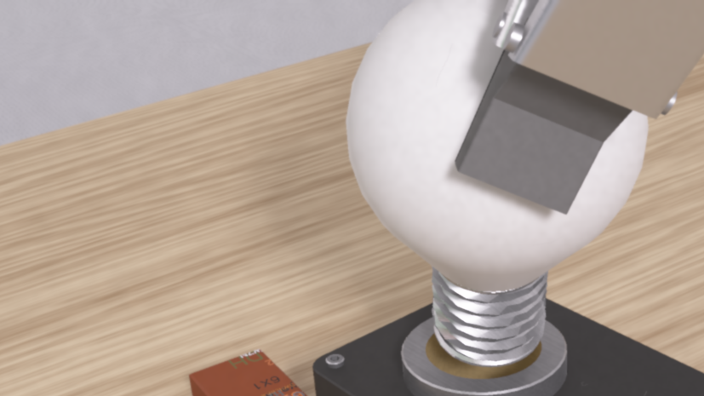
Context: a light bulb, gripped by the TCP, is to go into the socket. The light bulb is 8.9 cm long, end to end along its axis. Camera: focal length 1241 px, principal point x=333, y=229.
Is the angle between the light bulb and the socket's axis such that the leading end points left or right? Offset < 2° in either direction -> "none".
Left
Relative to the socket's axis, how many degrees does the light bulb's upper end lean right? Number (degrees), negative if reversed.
3
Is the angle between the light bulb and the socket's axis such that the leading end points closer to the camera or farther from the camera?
Farther
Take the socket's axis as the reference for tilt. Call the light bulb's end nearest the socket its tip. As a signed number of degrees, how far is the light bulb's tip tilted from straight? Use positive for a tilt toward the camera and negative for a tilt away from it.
-18°
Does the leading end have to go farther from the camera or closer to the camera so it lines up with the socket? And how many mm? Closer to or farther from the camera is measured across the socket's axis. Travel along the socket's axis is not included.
0.2 mm closer
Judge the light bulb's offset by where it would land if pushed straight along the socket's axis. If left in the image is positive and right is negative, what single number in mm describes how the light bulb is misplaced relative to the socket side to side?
-1.3 mm
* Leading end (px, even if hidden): x=487, y=326
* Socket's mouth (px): x=483, y=346
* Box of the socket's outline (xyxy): [425, 317, 541, 378]
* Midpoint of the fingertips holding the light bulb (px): x=489, y=147
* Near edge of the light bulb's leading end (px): x=489, y=366
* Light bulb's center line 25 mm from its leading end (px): x=490, y=250
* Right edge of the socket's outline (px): x=541, y=344
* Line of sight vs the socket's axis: 58°
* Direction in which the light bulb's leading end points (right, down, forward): [0.06, 0.71, 0.70]
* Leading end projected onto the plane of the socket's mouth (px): x=488, y=346
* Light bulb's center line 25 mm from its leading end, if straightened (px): x=483, y=230
